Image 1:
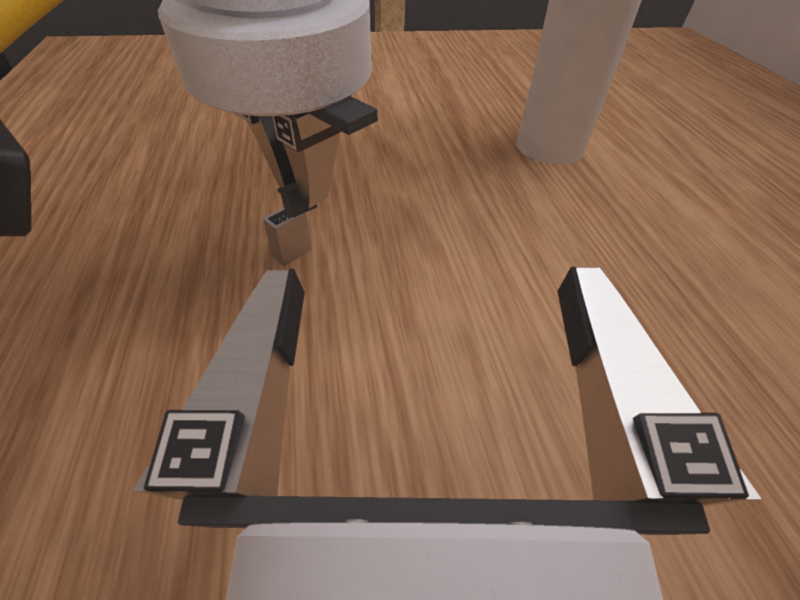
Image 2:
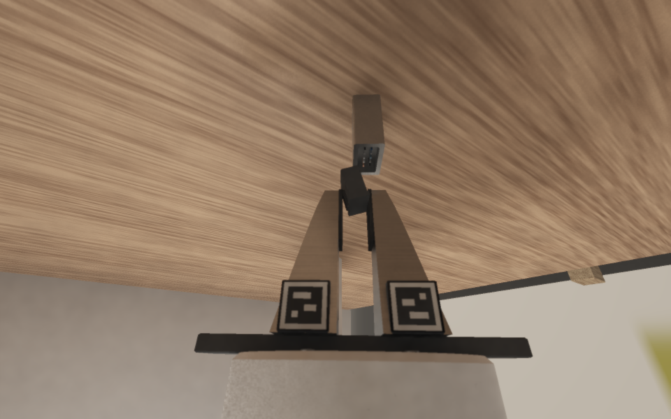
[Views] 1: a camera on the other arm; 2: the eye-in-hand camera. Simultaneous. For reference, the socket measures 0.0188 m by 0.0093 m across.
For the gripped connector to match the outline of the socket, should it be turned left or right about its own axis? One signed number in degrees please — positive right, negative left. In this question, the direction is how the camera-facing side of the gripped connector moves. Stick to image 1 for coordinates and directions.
0.0
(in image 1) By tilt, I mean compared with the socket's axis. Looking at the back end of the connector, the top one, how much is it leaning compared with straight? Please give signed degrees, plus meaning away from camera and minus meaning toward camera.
+15.8°
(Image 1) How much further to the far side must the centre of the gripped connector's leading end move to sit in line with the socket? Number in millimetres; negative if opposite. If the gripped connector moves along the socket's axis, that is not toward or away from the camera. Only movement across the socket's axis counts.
+3.7
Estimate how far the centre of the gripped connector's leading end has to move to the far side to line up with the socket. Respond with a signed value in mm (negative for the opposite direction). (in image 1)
+3.7
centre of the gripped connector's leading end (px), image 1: (302, 210)
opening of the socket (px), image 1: (284, 215)
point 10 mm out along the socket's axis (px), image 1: (281, 201)
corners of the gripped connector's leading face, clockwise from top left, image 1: (285, 214), (310, 204), (318, 207), (293, 217)
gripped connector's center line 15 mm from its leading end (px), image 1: (296, 186)
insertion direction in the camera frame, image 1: [-0.04, 0.66, 0.75]
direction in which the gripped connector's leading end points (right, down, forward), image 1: [0.10, 0.82, 0.56]
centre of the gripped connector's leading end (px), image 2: (348, 176)
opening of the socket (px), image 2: (367, 160)
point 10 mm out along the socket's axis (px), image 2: (368, 178)
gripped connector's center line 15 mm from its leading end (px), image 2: (358, 204)
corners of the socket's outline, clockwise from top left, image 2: (358, 147), (379, 146), (375, 172), (356, 172)
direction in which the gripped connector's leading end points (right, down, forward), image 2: [-0.26, -0.88, 0.39]
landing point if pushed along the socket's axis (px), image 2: (348, 169)
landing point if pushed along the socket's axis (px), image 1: (303, 216)
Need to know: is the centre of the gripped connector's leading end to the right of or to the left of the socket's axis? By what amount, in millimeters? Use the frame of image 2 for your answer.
left, 9.0 mm
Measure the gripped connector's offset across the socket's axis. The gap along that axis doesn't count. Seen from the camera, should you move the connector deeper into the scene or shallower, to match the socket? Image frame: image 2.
Shallower
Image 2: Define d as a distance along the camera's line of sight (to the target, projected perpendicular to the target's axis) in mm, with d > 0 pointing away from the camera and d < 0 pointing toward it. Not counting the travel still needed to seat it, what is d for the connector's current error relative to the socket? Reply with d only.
6.6
